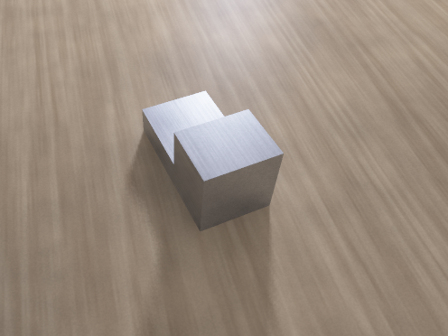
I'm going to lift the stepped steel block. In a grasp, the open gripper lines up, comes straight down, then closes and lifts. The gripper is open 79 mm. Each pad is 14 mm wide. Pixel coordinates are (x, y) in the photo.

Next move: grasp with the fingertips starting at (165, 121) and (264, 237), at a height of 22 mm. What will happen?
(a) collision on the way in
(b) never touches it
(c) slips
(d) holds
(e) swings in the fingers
d
